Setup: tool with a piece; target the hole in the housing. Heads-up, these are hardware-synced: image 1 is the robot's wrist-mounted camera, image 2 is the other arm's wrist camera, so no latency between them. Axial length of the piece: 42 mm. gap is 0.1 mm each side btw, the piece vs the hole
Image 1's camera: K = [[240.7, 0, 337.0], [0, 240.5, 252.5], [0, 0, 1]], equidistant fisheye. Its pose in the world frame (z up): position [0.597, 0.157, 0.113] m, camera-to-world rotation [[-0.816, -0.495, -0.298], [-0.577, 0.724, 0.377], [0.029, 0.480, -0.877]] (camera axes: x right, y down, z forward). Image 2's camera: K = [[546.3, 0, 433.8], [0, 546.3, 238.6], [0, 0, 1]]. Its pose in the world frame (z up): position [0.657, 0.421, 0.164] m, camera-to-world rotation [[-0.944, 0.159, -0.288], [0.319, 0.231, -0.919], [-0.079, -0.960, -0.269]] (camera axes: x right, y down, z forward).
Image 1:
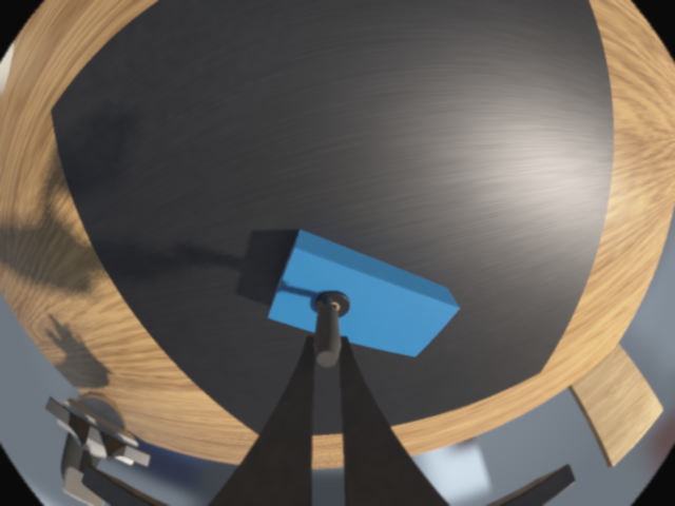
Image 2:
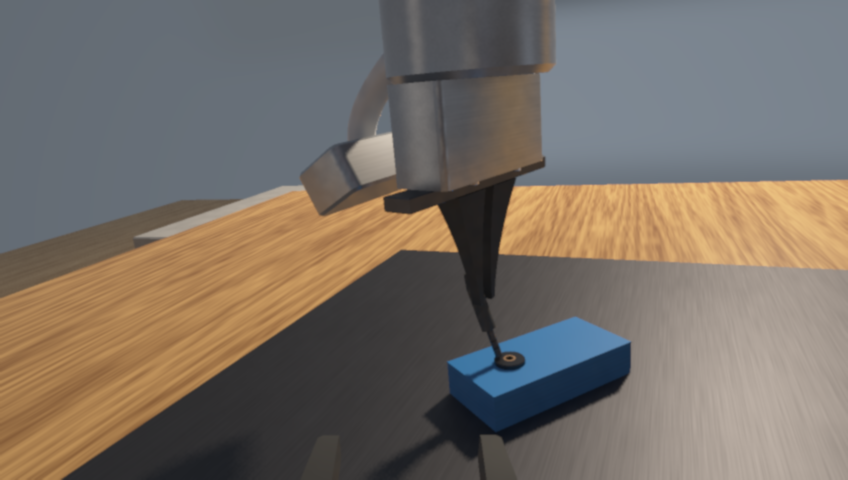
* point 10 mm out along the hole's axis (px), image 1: [332, 324]
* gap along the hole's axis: 0.6 mm
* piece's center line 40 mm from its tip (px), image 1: [327, 354]
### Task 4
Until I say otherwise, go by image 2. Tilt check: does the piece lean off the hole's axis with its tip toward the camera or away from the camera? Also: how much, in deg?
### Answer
toward, 11°
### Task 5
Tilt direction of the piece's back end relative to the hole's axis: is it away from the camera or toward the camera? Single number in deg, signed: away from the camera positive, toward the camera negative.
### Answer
11
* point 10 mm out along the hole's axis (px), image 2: [508, 338]
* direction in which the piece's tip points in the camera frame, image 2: [0.35, 0.94, 0.04]
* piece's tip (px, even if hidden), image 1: [327, 300]
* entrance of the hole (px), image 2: [509, 358]
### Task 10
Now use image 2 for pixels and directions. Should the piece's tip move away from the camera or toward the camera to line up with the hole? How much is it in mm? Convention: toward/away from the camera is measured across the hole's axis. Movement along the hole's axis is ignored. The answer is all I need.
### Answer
toward, 0.5 mm
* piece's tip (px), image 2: [499, 356]
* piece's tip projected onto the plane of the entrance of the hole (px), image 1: [327, 299]
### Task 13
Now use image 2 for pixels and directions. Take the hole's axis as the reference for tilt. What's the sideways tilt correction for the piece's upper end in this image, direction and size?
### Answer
Right, 17°
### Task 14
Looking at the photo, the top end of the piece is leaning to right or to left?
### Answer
left
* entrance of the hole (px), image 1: [332, 307]
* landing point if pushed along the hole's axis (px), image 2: [499, 357]
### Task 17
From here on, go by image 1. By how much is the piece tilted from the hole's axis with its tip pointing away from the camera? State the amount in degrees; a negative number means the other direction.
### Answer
20
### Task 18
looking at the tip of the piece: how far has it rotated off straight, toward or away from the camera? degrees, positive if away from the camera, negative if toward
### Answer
+20°
